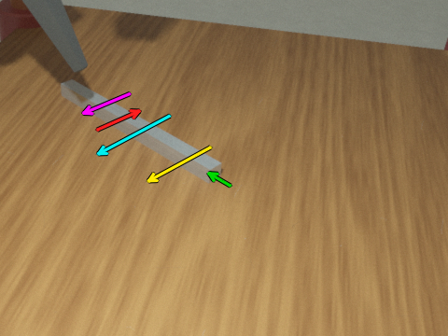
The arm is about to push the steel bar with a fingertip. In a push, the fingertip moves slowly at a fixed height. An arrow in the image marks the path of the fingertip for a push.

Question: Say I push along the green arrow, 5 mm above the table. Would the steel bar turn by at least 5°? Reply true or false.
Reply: false
